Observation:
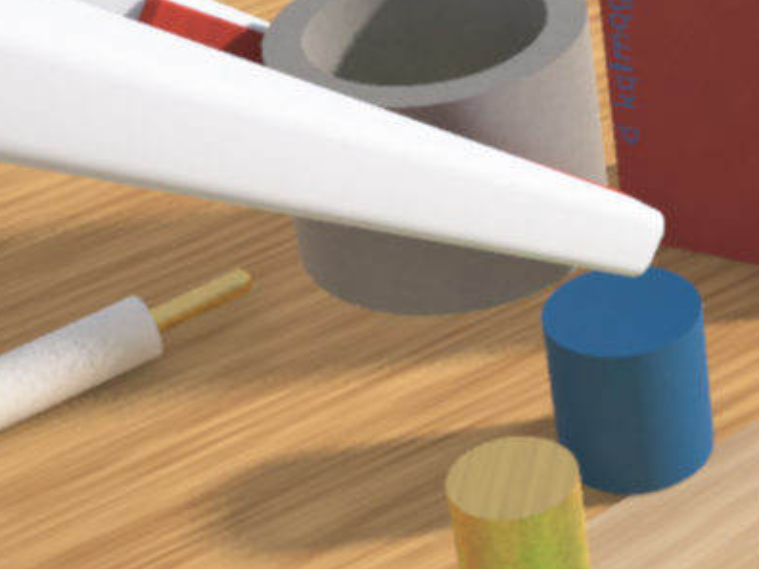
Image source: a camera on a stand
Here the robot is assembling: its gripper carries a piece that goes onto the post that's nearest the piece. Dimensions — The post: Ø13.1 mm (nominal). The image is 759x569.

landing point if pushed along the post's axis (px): [492, 485]
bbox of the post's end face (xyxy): [445, 436, 578, 519]
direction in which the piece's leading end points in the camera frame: [0.09, 0.87, 0.49]
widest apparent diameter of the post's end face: 133 px
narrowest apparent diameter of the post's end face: 81 px
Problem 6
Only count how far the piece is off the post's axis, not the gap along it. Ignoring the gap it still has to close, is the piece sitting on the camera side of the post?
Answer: Yes
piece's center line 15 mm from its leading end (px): [434, 87]
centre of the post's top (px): [512, 477]
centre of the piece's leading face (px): [454, 228]
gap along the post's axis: 30 mm
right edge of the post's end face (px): [578, 467]
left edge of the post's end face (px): [445, 487]
